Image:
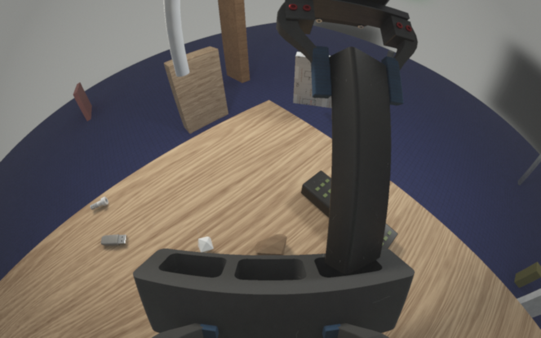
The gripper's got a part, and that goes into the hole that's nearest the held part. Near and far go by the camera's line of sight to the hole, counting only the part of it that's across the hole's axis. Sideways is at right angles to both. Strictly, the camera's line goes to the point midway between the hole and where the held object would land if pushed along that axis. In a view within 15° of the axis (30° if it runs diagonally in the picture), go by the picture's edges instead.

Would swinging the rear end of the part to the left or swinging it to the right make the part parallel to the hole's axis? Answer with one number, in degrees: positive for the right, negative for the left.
0
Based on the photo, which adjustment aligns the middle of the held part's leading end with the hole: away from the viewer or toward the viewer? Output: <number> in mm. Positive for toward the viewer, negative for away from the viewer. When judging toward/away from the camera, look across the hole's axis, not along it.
5
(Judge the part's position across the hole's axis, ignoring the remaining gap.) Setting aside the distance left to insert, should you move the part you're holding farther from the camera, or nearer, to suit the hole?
Nearer
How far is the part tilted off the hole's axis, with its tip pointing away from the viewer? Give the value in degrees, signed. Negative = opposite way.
-1
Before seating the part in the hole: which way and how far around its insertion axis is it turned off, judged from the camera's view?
counterclockwise 28°
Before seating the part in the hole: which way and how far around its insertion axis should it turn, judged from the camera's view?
clockwise 28°
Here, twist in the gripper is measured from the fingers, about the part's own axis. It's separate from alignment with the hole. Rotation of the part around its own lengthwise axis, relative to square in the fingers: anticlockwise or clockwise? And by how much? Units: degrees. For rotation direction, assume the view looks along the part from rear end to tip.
28° anticlockwise
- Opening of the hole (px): (348,264)
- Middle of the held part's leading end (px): (353,260)
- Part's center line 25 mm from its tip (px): (358,223)
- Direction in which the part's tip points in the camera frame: [-0.01, 1.00, 0.06]
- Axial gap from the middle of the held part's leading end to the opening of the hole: 1 mm
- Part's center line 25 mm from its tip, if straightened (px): (358,223)
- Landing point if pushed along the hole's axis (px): (353,261)
